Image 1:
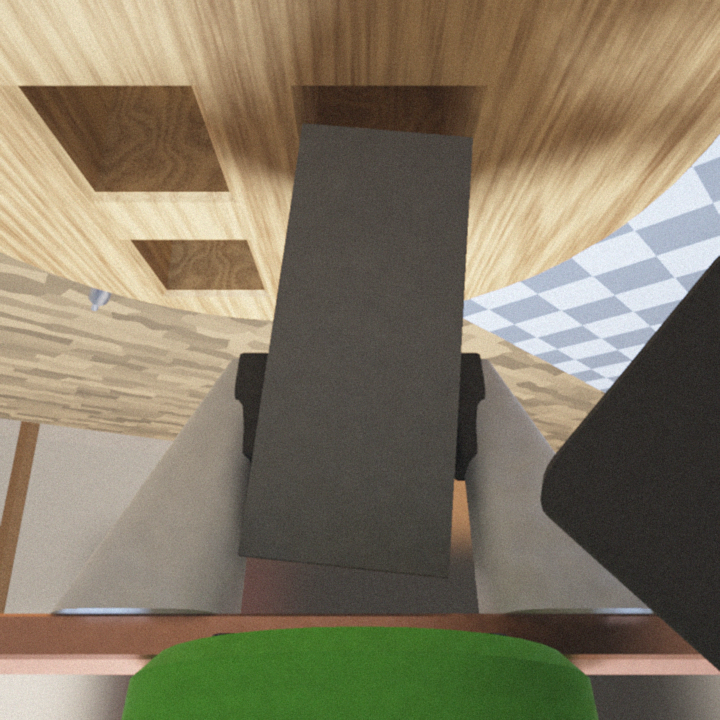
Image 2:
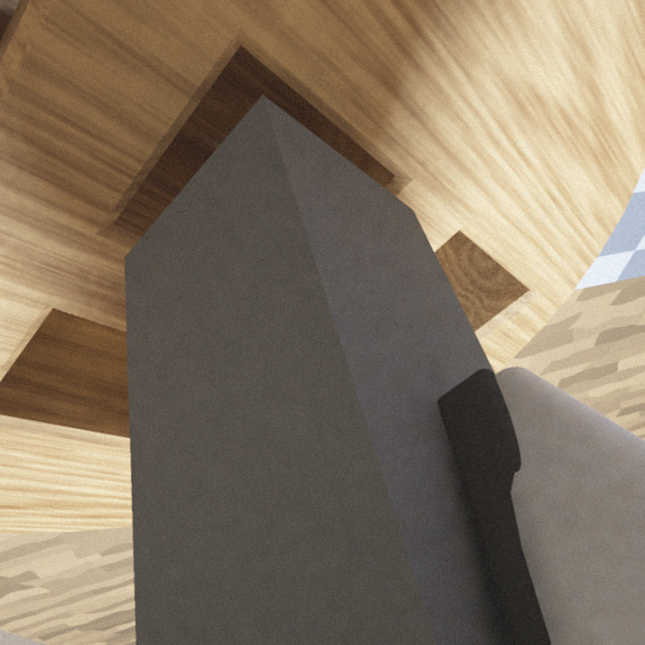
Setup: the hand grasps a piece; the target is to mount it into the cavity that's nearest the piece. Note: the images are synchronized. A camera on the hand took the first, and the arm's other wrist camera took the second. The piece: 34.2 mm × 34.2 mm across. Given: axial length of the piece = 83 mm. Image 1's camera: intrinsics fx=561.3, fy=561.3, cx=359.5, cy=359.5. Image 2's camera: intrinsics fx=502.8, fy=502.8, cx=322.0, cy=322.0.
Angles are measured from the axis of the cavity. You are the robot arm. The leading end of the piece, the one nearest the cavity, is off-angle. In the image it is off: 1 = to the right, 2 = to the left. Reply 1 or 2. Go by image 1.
1
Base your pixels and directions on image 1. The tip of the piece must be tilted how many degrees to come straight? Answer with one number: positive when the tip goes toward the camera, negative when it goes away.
-3.4°
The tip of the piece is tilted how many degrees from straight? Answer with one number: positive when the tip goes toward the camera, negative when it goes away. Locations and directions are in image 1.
+3.4°
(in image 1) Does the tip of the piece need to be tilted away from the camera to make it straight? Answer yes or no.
yes
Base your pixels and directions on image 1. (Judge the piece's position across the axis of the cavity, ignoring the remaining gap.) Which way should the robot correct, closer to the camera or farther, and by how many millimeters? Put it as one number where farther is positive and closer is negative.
-1.2 mm
